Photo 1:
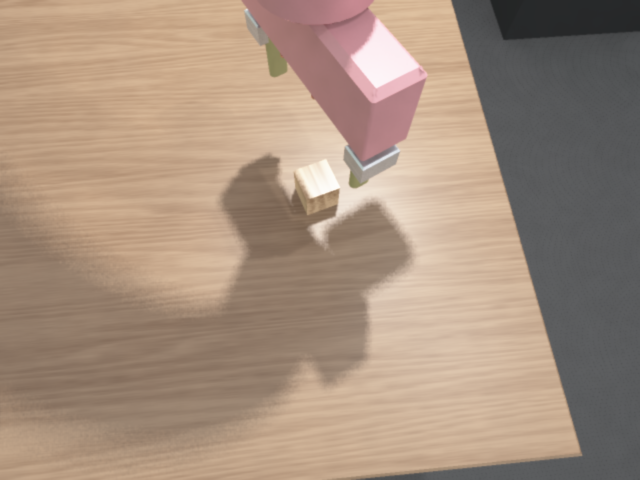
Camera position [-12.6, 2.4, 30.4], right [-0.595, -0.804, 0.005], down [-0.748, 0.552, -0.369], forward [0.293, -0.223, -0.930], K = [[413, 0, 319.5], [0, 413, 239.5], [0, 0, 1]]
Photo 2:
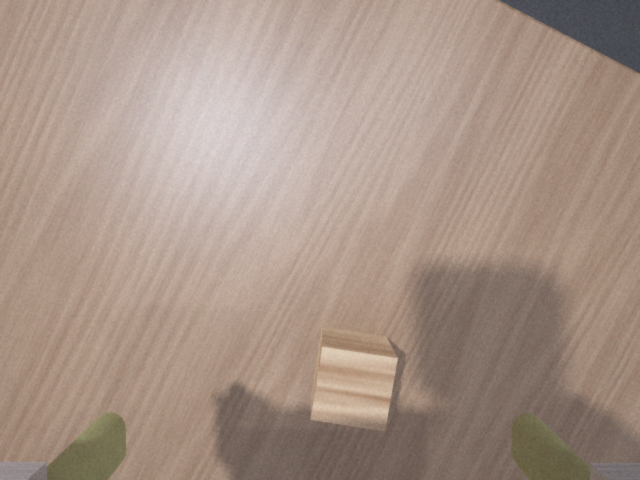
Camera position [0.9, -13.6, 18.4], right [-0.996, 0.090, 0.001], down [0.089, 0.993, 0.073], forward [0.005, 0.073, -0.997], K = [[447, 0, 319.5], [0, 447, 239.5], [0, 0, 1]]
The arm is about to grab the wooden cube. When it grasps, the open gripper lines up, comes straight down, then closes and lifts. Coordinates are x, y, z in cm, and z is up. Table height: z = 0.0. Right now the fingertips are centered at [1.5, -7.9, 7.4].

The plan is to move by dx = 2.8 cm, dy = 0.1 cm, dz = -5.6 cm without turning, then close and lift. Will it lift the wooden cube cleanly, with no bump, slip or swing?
No

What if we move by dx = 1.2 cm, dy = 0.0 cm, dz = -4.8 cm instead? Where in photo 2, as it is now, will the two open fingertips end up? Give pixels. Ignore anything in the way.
[150, 370] and [418, 371]

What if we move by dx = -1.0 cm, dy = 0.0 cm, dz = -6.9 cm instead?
[224, 347] and [460, 347]
